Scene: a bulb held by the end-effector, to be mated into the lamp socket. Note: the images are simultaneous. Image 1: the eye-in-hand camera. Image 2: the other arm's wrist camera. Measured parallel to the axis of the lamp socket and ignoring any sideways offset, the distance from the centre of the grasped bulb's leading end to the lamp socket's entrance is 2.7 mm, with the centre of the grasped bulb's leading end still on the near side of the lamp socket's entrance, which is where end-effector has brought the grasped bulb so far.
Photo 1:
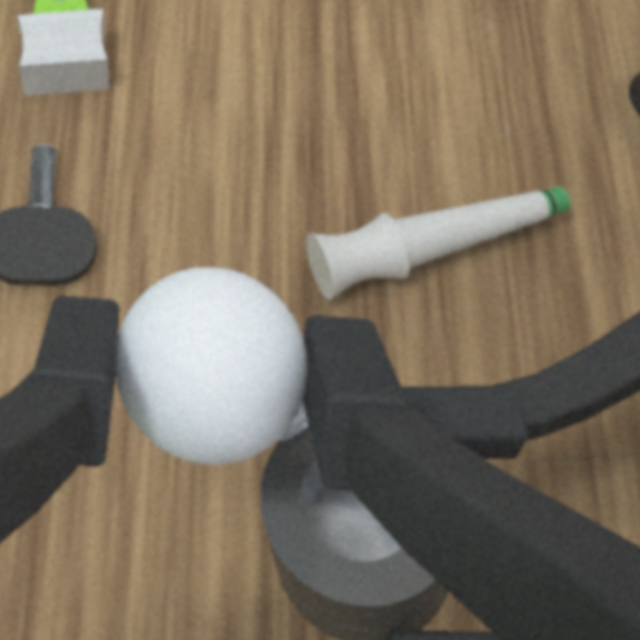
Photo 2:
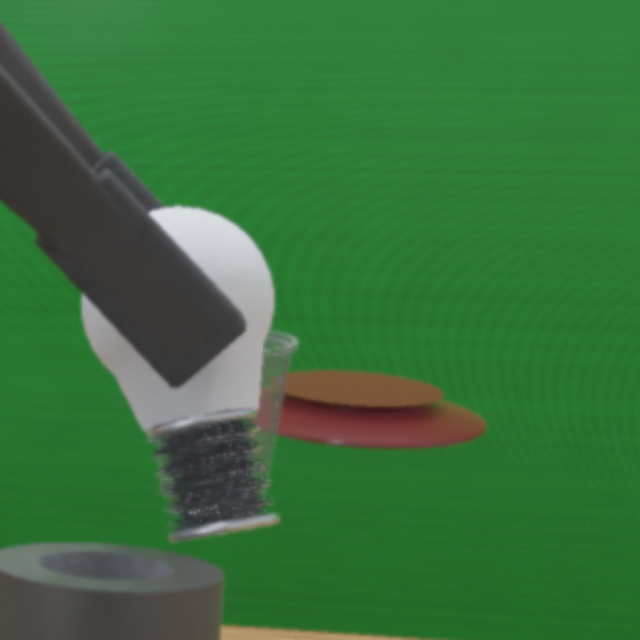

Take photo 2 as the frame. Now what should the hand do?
Tilt the bulb's back end 15° right and 11° towards the camera, pivoting on its leading end. Shift the bulb 13.5 mm left and 11.8 mm towards the camera. Then guide it straight in.
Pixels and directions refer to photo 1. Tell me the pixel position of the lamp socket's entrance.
[359, 500]
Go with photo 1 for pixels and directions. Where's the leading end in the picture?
[273, 391]
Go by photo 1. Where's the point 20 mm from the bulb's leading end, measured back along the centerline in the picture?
[231, 373]
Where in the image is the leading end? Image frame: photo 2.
[224, 532]
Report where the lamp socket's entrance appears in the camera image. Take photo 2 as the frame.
[105, 565]
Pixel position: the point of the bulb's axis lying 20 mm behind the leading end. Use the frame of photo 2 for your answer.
[190, 372]
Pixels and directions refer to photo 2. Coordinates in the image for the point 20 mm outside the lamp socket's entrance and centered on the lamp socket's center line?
[114, 391]
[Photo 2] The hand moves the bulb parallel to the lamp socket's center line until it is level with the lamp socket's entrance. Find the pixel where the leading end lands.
[222, 554]
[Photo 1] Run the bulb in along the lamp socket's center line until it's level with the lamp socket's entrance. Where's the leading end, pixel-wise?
[274, 398]
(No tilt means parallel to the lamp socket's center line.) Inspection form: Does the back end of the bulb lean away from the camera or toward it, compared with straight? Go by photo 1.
The back end leans 13° toward the camera.
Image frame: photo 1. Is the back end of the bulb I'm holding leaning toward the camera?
Yes.
